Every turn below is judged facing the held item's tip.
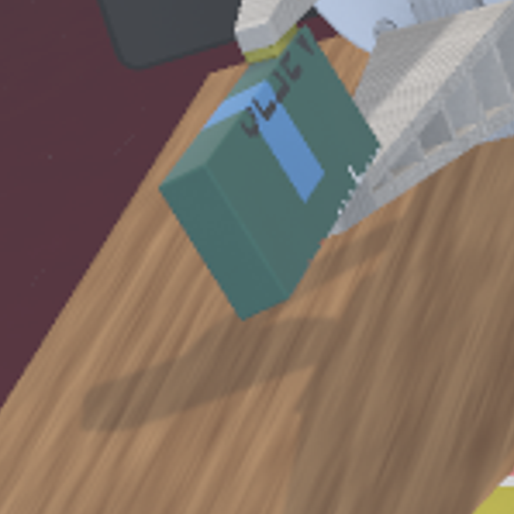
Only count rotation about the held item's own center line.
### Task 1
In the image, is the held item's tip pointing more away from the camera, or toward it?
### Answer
toward
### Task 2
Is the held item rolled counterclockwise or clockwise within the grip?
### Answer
counterclockwise
